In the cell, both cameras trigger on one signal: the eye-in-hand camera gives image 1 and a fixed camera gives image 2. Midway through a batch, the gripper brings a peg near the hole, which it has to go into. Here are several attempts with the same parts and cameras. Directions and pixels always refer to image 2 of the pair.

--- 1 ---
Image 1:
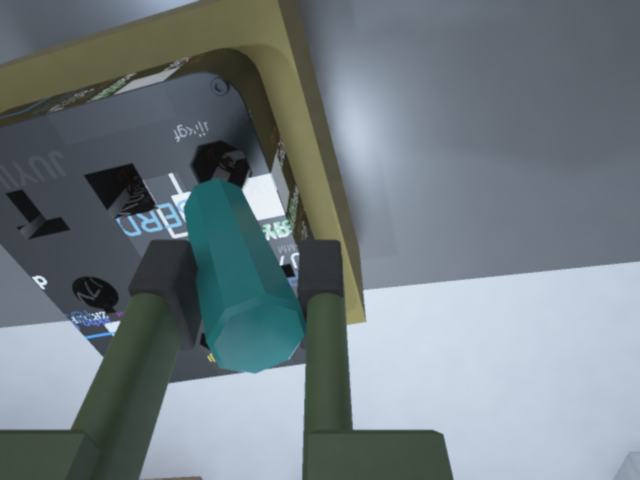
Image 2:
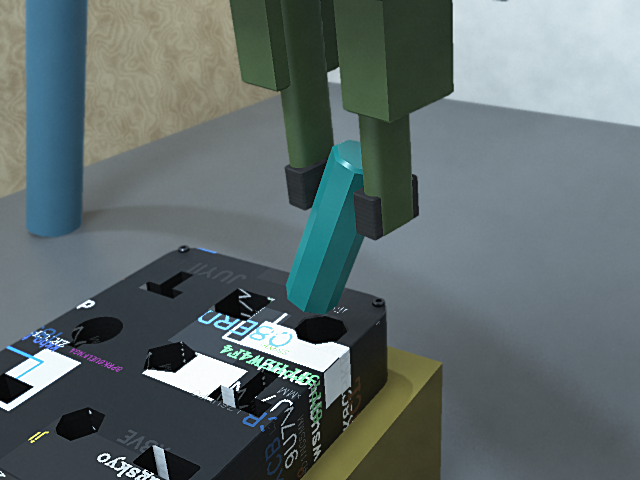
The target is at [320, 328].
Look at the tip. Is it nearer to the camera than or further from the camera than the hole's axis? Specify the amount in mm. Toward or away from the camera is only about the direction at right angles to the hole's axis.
Nearer, 4.0 mm

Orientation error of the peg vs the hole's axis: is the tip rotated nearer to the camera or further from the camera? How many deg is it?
Further, 13°

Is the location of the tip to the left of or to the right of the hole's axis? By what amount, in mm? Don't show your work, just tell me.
Left, 2.8 mm
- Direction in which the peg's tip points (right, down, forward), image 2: [-0.27, 0.76, 0.59]

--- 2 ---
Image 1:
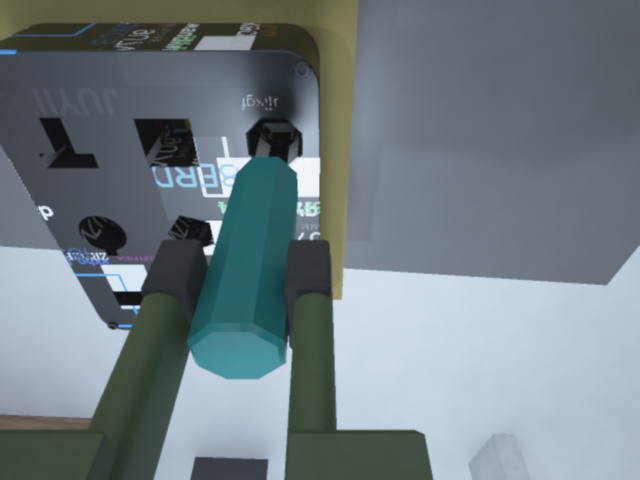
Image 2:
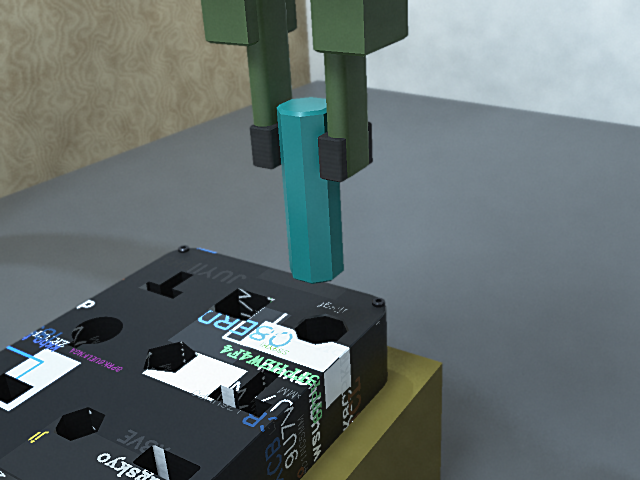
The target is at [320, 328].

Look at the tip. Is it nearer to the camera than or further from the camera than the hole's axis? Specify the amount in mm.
0.0 mm

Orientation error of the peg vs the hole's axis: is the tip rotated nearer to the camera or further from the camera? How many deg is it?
0°

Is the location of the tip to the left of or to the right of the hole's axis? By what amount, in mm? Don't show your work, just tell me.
0.0 mm
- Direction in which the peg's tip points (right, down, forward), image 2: [0.06, 0.90, 0.44]

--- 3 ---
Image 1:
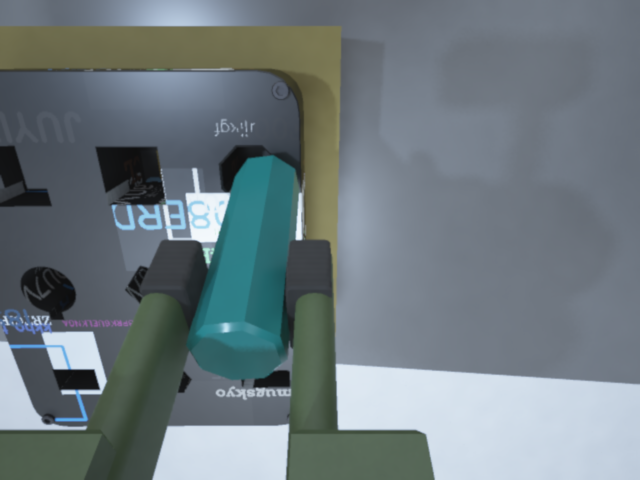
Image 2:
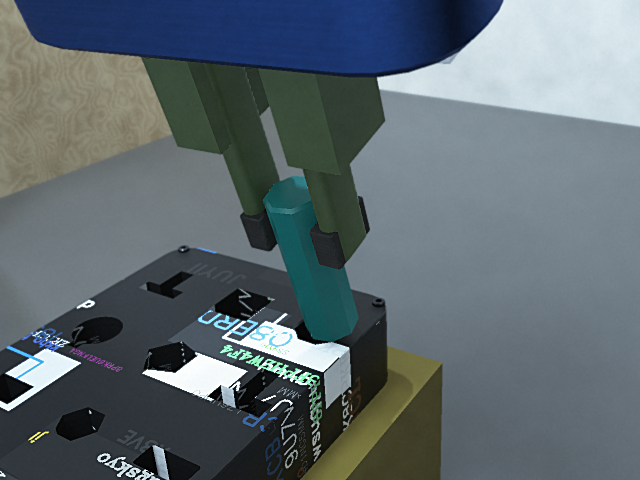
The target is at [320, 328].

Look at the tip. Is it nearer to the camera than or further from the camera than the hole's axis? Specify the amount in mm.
Nearer, 3.7 mm

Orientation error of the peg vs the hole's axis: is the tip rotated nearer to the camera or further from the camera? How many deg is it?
Further, 14°

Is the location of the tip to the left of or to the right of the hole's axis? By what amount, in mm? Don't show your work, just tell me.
Right, 4.6 mm
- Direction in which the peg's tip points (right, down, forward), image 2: [0.22, 0.74, 0.63]

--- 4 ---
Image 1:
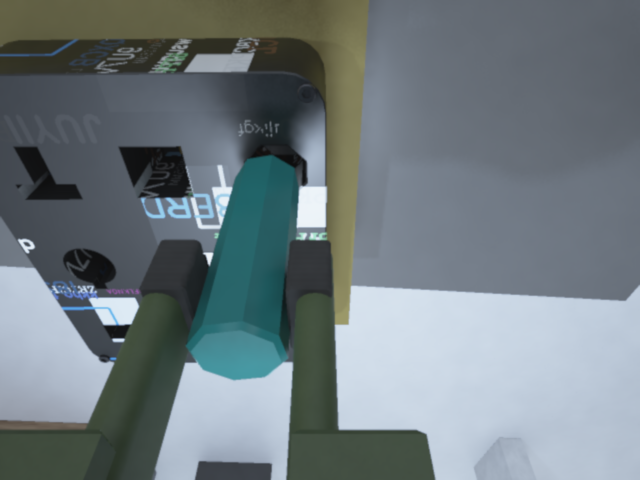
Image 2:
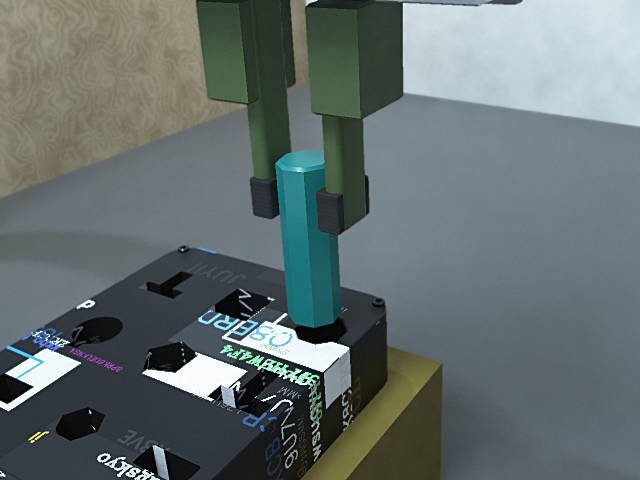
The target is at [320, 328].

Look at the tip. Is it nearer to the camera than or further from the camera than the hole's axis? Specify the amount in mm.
Further, 1.3 mm

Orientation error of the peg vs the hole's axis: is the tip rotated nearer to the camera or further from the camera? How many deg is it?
0°

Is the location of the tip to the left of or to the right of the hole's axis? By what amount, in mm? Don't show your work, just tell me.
Left, 1.7 mm
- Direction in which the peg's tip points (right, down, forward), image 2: [0.06, 0.90, 0.44]

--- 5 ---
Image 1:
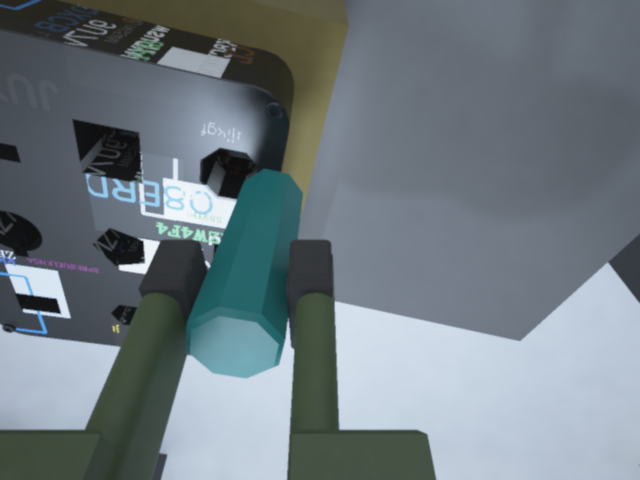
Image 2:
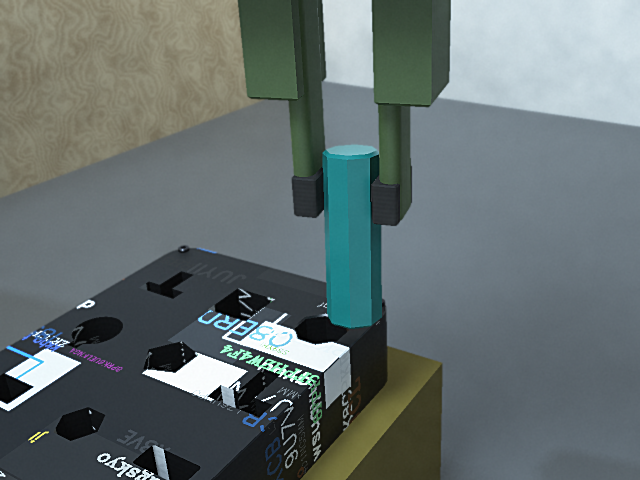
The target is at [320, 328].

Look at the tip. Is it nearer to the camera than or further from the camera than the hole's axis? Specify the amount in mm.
Nearer, 7.1 mm

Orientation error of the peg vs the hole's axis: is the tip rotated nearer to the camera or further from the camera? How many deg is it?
Nearer, 7°

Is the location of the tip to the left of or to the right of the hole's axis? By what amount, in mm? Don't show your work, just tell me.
Right, 12.6 mm
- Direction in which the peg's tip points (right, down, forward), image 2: [0.03, 0.95, 0.32]
